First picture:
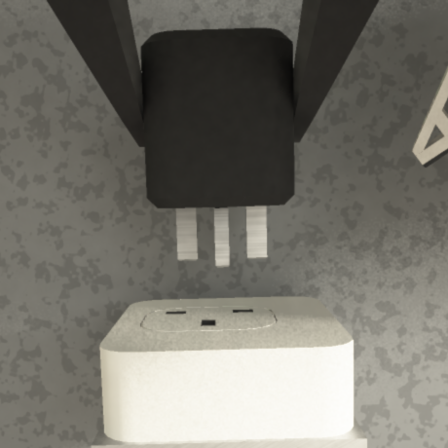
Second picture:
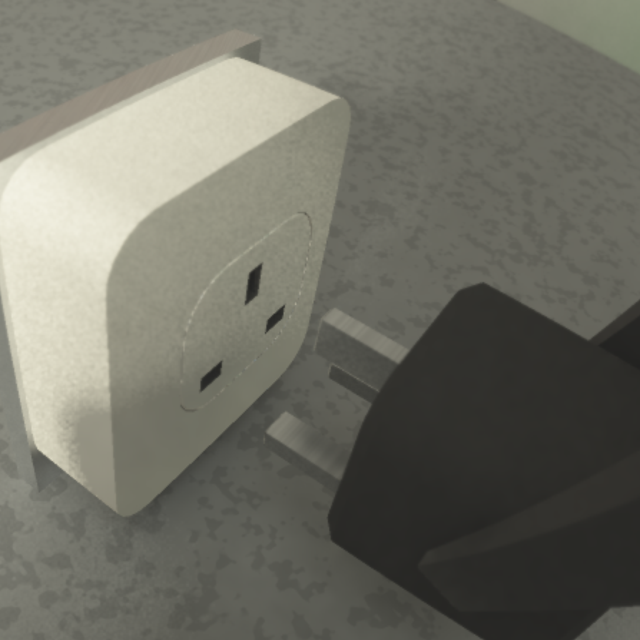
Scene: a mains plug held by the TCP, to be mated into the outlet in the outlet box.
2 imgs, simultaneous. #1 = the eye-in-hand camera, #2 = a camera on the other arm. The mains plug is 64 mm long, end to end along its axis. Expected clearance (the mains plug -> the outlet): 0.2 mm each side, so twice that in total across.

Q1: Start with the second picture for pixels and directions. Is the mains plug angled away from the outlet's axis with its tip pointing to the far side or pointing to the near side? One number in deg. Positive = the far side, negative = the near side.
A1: 0
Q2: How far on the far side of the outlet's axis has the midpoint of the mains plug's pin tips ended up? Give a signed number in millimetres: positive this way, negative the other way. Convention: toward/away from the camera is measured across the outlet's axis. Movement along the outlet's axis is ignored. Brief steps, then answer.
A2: The second picture: tip at (314, 358), outlet at (249, 313)
The first picture: tip at (222, 262), outlet at (208, 317)
Let g be the gap along the axis, d the offset away from the second picture's camera, and s the offset downward in the second picture
s ≈ 1.1 mm
In the second picture it looks 14.3 mm out along the axis: 0.93 g + 0.37 d = 14.3
In the first picture it looks 4.7 mm across the axis (right is positive): -0.65 d + 0.76 s = 4.7
Solving: g = 17.7 mm, d = -5.9 mm
Final answer: -5.9
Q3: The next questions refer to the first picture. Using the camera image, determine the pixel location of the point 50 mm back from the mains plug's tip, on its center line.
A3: (217, 94)
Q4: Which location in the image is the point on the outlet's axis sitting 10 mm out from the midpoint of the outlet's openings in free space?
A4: (207, 286)
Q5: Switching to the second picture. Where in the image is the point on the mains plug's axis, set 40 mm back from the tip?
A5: (507, 474)
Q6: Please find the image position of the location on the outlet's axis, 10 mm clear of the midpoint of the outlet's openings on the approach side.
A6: (291, 337)
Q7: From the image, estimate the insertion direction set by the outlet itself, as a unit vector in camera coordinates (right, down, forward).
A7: [-0.77, -0.48, 0.42]
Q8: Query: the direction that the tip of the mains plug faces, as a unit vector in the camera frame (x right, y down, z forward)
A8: [-0.77, -0.48, 0.42]
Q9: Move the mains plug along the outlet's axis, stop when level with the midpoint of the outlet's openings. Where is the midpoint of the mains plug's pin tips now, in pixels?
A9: (236, 312)
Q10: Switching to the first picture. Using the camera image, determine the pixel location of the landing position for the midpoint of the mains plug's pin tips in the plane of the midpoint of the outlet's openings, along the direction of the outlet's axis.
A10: (224, 319)
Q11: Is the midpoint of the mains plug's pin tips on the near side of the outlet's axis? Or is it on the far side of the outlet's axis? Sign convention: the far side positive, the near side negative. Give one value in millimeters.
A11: -3.6
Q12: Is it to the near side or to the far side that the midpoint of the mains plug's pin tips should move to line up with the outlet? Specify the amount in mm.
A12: Far side, 3.6 mm
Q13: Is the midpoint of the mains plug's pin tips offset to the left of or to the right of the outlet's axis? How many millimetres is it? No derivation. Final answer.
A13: Right, 4.7 mm
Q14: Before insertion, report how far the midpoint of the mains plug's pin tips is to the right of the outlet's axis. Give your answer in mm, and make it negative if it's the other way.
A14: 4.7
